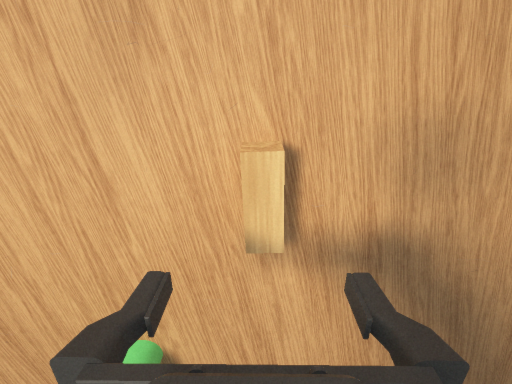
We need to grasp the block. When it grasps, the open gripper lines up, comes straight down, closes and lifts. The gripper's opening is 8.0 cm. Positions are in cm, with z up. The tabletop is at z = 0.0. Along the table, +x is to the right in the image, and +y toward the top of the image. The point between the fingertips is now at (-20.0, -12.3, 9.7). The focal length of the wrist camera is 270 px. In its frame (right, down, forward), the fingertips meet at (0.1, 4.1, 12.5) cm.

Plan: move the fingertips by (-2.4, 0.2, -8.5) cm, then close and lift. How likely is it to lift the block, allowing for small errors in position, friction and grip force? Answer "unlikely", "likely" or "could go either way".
could go either way

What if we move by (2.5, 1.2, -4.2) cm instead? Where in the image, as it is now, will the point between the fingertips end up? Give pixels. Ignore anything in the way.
(301, 215)

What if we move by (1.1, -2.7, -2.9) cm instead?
(275, 283)

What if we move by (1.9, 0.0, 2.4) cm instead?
(308, 325)

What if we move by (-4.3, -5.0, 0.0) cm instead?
(177, 354)

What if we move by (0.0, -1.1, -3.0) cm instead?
(258, 260)

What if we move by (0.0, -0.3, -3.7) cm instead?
(258, 242)

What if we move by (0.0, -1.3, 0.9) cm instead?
(258, 319)
